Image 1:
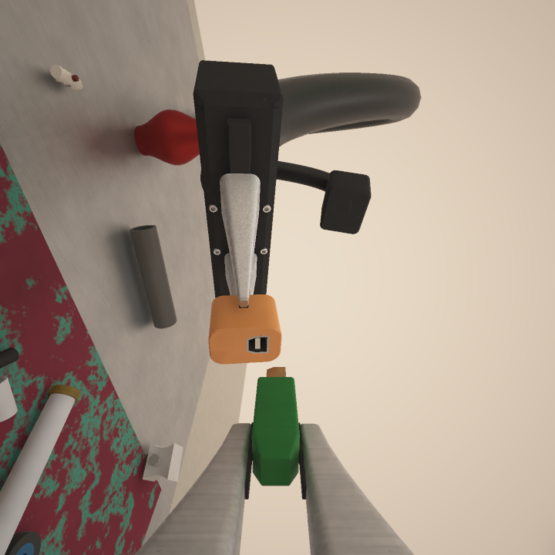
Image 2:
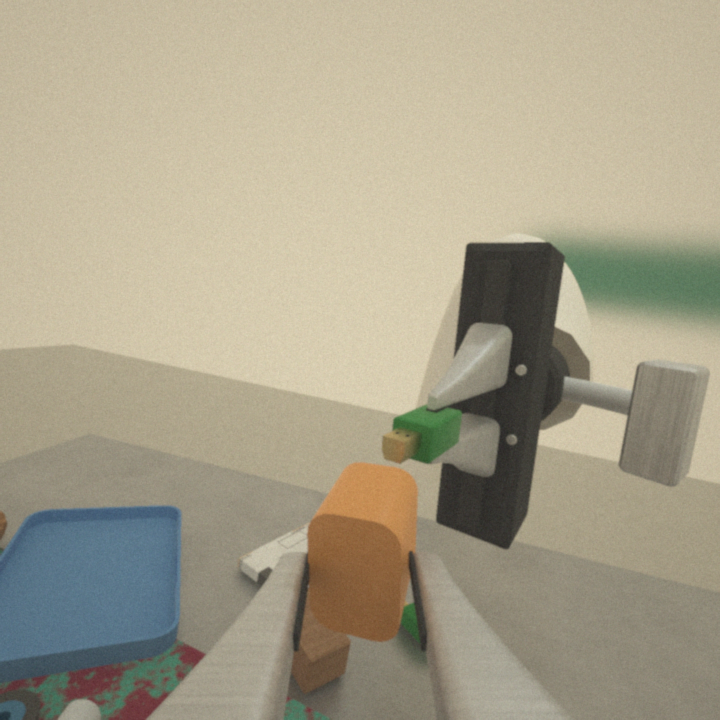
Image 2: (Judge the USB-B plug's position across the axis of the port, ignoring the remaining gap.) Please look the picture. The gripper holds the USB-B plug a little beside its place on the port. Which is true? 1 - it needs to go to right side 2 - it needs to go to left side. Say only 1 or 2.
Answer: 1
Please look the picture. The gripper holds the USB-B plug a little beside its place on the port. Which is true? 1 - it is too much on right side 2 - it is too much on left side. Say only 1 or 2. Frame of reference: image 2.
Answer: 2
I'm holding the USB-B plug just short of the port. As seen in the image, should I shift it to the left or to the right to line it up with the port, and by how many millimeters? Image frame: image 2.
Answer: To the right, 2.6 mm
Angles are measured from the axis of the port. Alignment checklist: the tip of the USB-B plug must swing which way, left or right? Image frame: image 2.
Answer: right
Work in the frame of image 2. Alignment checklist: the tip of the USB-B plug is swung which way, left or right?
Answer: left
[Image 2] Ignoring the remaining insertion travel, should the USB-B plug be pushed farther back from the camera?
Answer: Yes.
